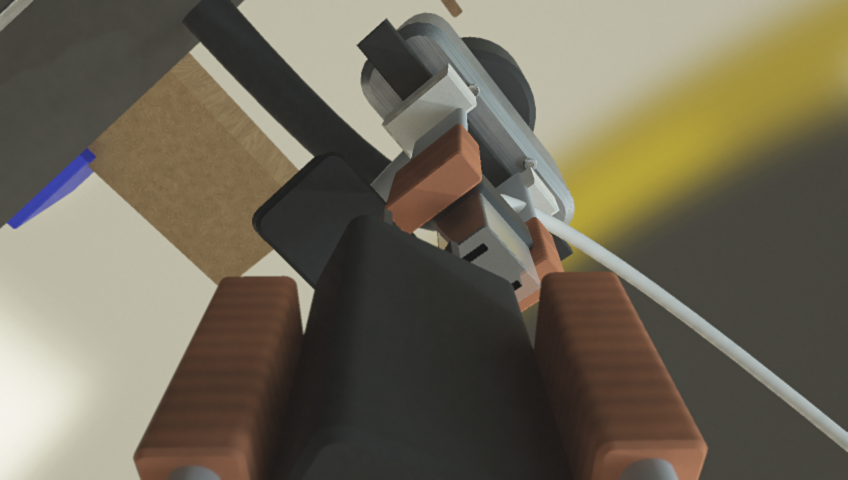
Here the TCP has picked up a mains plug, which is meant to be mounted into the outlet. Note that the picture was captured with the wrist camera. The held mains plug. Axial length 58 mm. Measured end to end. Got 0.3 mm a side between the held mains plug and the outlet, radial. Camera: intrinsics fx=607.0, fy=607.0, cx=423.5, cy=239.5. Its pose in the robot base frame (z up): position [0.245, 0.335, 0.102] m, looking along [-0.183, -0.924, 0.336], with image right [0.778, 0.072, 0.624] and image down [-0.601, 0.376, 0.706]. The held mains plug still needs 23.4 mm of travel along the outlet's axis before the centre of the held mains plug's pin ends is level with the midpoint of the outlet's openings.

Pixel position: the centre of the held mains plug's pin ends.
(413, 239)
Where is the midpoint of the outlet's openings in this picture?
(490, 273)
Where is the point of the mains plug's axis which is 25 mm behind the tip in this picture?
(416, 322)
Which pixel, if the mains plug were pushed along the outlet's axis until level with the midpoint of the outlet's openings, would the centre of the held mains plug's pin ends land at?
(412, 183)
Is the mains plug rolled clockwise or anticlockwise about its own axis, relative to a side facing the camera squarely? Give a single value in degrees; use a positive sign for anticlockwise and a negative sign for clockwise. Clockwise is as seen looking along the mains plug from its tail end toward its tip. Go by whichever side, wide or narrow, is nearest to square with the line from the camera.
-30.6
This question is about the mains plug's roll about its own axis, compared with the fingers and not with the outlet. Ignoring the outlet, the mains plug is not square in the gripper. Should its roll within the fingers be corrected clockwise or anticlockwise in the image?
Anticlockwise
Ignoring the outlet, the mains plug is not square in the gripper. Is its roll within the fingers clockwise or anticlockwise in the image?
Clockwise
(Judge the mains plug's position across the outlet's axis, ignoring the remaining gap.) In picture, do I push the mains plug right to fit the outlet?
Yes
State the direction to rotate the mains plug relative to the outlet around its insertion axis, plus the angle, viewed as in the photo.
clockwise, 21.2°
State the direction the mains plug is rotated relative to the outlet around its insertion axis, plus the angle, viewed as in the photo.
counterclockwise, 21.2°
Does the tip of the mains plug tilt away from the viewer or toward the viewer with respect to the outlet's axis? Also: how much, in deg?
2.4° away
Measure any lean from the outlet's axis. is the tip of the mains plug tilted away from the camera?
yes
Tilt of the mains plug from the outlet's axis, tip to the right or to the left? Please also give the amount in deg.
1.4° left
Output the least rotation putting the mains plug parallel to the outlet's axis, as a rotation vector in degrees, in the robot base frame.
[1, 0, 2]
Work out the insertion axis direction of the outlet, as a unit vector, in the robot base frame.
[0.12, -0.99, -0.07]
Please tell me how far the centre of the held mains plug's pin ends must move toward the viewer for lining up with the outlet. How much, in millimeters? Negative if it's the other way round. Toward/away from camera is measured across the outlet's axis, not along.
-24.3
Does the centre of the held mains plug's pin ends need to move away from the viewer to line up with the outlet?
yes
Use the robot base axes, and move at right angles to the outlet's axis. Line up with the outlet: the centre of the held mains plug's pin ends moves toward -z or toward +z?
+z
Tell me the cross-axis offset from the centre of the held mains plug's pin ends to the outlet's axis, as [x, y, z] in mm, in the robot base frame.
[0.0, -1.9, 28.1]
